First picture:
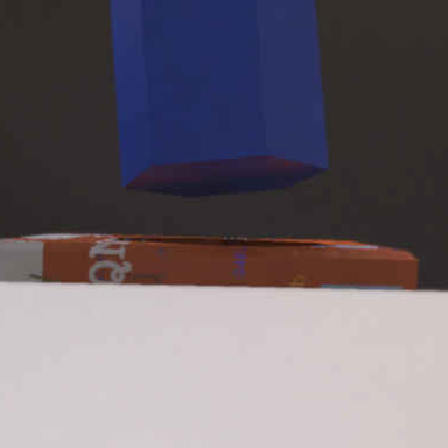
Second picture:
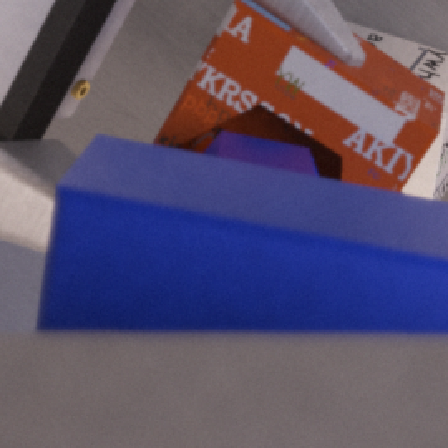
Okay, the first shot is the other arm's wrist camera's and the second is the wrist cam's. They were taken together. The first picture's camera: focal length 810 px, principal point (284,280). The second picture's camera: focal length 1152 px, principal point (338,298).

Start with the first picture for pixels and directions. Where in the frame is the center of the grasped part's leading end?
(224,178)
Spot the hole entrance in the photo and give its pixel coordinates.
(222,241)
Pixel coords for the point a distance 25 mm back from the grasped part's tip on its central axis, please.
(212,19)
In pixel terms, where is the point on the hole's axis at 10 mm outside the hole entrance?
(224,175)
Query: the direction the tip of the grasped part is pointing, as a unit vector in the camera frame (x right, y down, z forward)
[0.08, 0.99, -0.06]
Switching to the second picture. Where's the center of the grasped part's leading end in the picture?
(251,212)
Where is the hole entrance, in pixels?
(257,199)
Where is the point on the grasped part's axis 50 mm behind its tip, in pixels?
(250,292)
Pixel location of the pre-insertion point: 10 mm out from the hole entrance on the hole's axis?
(248,211)
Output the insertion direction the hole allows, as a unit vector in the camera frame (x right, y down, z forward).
[0.10, -0.30, 0.95]
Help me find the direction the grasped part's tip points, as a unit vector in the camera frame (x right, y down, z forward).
[-0.07, -0.30, 0.95]
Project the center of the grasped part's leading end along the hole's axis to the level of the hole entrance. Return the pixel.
(260,201)
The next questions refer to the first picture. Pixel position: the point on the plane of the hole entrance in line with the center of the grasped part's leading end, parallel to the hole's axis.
(222,241)
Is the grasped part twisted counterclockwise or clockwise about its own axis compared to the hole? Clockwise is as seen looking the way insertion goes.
Counterclockwise
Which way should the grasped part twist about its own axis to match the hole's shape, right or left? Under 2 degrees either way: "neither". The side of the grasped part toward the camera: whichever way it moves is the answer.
Left
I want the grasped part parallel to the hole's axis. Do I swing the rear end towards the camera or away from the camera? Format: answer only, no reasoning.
Towards
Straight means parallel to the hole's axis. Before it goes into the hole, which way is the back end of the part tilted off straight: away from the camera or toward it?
The back end is tilted 8° away from the camera.
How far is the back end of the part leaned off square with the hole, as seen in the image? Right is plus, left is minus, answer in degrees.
-5°
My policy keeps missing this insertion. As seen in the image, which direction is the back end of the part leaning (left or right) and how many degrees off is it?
Left, 5 degrees
